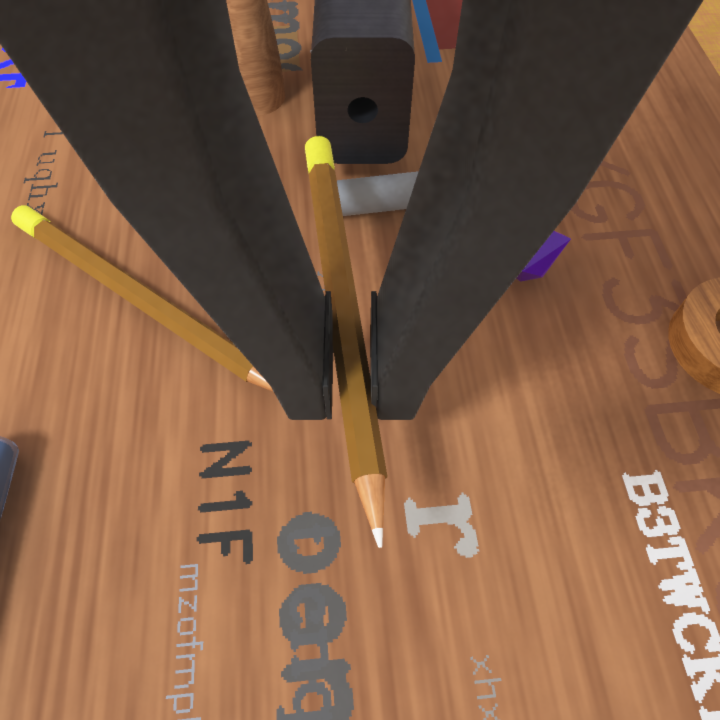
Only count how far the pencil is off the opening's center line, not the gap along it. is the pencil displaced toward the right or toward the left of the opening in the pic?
toward the left
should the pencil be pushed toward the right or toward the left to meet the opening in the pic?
toward the right
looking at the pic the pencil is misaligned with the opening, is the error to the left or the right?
to the left
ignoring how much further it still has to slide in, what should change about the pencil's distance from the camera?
make it farther
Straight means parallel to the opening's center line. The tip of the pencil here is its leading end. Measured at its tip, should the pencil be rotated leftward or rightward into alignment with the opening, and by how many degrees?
Rightward, 8°
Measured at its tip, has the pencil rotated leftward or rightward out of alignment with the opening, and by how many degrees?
Leftward, 8°
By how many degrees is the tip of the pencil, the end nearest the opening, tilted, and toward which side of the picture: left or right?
8° to the left
